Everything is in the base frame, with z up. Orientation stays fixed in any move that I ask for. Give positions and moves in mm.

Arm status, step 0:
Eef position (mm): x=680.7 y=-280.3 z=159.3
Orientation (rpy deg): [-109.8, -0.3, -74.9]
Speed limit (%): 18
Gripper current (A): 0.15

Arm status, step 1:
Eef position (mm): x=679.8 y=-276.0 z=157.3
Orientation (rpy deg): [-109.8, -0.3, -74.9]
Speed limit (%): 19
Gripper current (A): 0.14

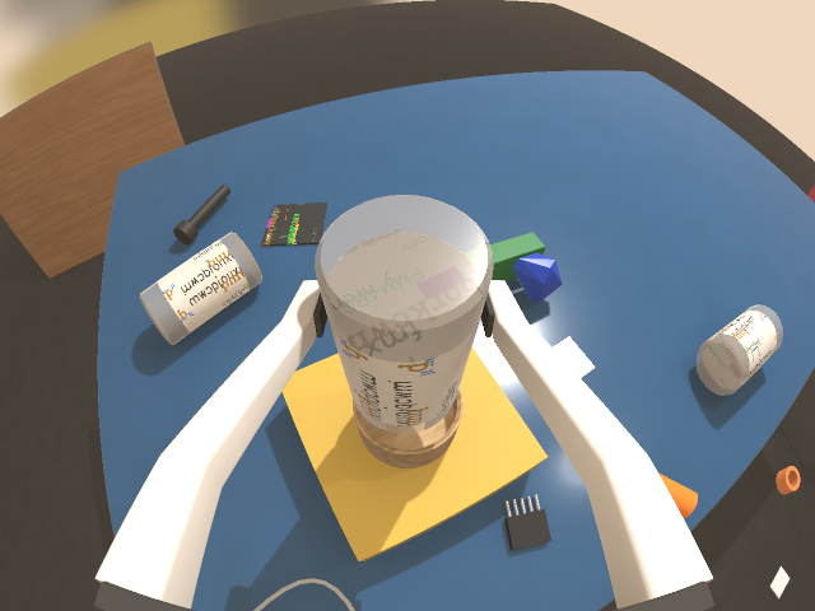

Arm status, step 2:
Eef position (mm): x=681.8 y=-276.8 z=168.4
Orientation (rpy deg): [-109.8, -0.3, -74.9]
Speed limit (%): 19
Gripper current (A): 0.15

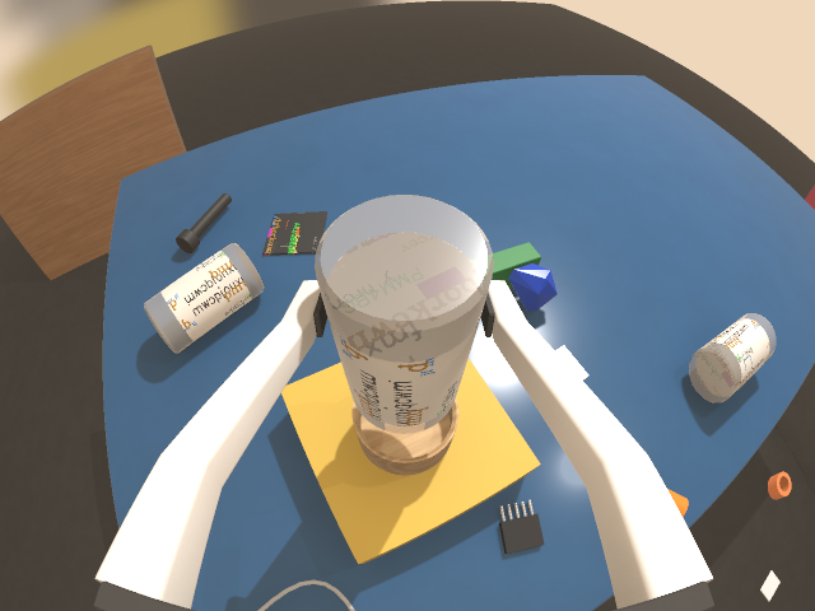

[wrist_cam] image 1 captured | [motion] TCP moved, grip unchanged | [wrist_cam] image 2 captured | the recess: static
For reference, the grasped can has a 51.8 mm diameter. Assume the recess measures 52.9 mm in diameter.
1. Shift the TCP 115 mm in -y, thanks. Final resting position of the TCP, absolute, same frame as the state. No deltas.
x=681.8 y=-391.8 z=168.4

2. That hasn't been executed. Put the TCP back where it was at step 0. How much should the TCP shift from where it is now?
x=-1.1 y=-3.5 z=-9.1
